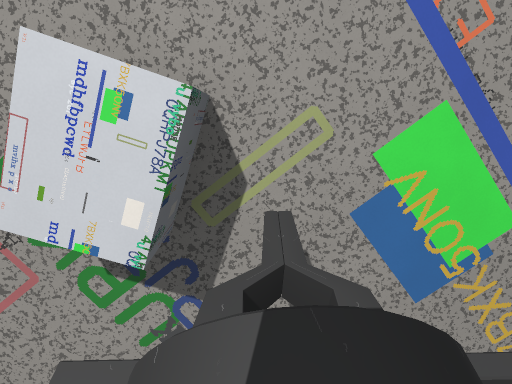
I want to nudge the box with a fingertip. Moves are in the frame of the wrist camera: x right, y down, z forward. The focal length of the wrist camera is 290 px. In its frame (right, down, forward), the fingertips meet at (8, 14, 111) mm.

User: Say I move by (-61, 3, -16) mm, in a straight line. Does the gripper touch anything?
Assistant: Yes
